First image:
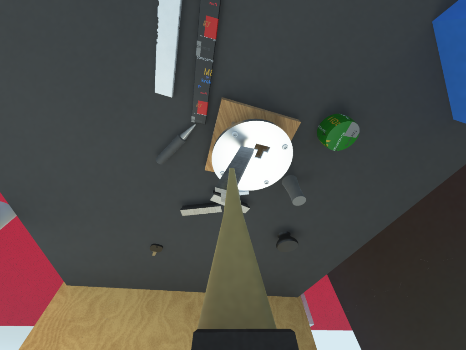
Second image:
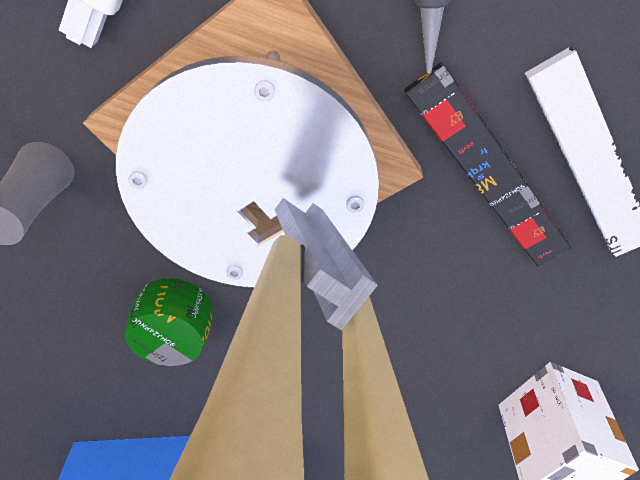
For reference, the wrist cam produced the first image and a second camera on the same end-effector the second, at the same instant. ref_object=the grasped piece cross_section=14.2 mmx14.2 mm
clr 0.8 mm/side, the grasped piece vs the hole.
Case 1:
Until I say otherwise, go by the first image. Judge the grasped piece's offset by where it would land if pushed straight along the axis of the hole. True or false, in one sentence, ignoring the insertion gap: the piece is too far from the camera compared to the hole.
False, it is not too far from the camera.

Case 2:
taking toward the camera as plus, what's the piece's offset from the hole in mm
+9.4 mm

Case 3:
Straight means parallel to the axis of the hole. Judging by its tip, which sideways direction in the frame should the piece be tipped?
Left

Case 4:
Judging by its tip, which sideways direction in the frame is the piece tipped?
Right

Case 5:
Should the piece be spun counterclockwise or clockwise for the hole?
Clockwise

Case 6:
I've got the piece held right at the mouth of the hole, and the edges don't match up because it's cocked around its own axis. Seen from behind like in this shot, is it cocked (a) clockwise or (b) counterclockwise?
b
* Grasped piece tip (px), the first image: [246, 153]
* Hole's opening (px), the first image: [260, 151]
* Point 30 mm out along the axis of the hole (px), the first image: [265, 167]
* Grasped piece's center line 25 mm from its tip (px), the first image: [239, 166]
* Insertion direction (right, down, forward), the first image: [-0.04, -0.60, 0.80]
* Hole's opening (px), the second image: [260, 221]
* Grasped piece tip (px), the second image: [294, 214]
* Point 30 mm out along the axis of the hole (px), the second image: [250, 274]
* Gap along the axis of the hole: 9.6 mm
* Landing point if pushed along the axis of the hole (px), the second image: [296, 199]
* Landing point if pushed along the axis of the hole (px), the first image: [245, 148]
